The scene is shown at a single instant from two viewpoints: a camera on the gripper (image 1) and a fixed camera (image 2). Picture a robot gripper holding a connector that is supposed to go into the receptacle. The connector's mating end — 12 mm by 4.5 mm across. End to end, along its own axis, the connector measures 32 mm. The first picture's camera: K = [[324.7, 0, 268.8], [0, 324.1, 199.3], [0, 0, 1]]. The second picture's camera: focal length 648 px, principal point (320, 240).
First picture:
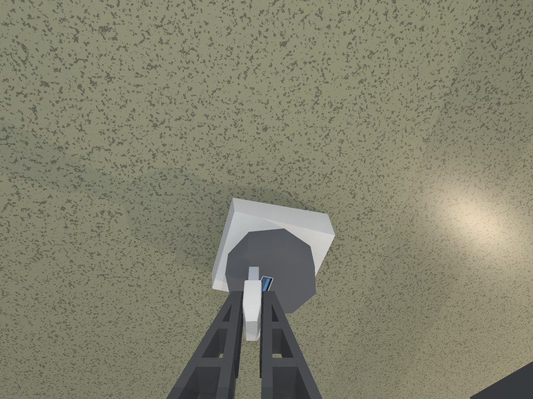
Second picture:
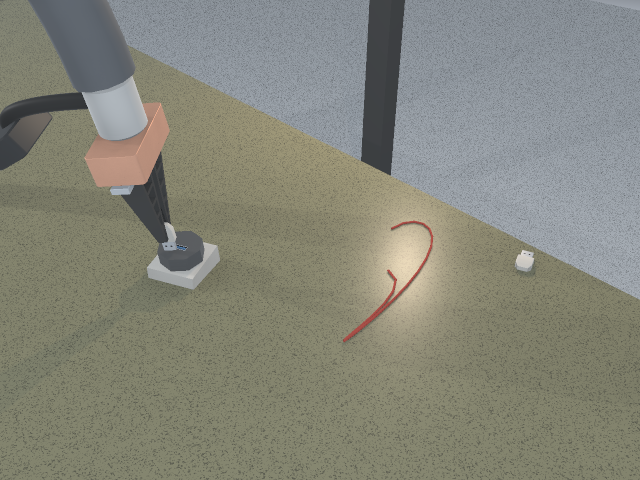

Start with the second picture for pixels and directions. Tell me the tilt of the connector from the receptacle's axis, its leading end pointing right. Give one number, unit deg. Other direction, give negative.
3.4
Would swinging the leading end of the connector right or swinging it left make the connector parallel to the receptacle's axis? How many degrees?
3.4° left
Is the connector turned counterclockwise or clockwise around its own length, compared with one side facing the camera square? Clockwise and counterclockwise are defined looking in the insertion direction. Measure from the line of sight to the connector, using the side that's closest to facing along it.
clockwise
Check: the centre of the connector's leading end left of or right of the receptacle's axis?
left
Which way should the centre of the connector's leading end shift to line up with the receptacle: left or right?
right
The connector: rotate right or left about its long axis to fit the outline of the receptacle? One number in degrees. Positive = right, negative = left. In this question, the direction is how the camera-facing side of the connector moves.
-16.6
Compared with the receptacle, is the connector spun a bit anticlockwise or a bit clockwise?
anticlockwise
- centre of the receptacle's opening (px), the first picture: (264, 286)
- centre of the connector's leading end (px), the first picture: (254, 276)
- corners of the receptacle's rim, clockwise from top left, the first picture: (263, 276), (272, 278), (265, 296), (256, 294)
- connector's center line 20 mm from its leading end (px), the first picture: (252, 308)
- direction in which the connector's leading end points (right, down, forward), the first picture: [-0.01, -0.43, 0.90]
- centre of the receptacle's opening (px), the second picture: (180, 247)
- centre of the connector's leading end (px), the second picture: (170, 248)
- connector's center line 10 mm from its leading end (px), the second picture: (168, 241)
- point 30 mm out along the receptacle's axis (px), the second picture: (174, 224)
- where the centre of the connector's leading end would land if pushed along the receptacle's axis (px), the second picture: (171, 250)
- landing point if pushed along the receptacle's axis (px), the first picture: (254, 273)
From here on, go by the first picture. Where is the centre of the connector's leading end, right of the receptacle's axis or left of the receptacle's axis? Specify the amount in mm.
5 mm left
